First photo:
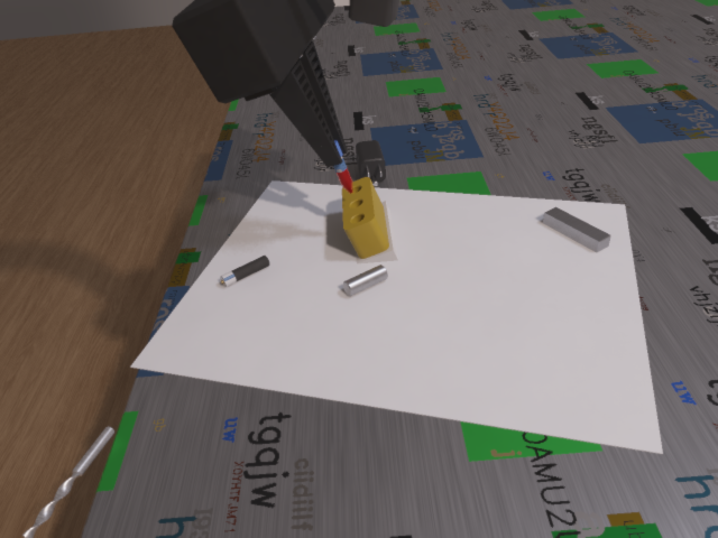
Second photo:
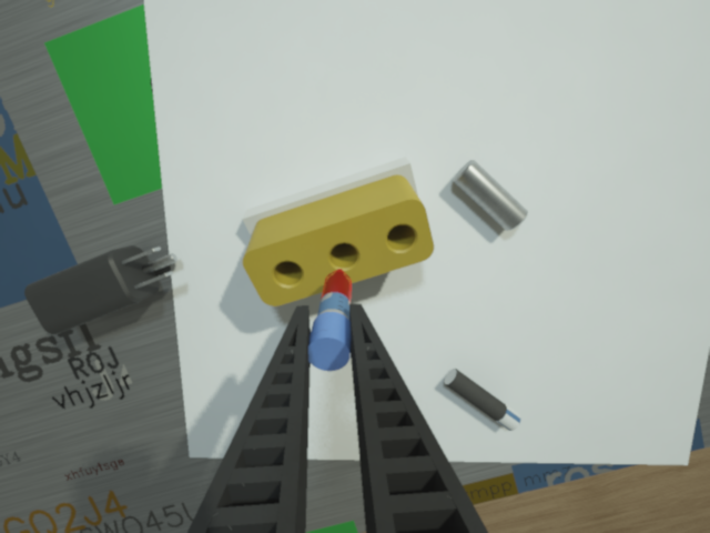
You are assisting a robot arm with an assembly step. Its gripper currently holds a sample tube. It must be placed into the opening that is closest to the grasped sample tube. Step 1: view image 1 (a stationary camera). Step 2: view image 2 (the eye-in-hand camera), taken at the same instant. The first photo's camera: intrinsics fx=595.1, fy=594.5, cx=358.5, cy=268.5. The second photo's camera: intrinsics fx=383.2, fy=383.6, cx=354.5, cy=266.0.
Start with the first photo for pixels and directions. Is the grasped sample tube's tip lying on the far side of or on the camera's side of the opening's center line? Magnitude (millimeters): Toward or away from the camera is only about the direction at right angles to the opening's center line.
Far side, 2 mm

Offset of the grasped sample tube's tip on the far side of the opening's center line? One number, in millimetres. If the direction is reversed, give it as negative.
2

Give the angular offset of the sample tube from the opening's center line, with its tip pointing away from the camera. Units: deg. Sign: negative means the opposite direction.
-5

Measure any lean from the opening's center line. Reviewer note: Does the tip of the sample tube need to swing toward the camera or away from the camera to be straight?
The tip needs to swing 5° away from the camera.

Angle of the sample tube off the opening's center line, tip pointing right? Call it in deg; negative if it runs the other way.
-4

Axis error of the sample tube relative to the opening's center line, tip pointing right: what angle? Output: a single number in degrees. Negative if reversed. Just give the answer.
-4
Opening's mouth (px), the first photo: (356, 203)
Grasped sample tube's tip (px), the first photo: (351, 193)
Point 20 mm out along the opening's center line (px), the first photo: (347, 185)
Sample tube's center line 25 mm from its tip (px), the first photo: (340, 168)
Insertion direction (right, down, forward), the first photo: [0.40, 0.72, 0.57]
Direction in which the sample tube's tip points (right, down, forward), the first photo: [0.35, 0.79, 0.50]
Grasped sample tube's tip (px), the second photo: (339, 271)
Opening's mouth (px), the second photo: (344, 256)
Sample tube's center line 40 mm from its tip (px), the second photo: (330, 335)
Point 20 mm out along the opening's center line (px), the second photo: (346, 282)
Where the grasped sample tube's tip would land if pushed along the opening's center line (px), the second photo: (338, 259)
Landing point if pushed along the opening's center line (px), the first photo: (355, 202)

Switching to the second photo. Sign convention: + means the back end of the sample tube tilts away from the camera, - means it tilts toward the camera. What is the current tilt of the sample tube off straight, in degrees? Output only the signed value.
-2
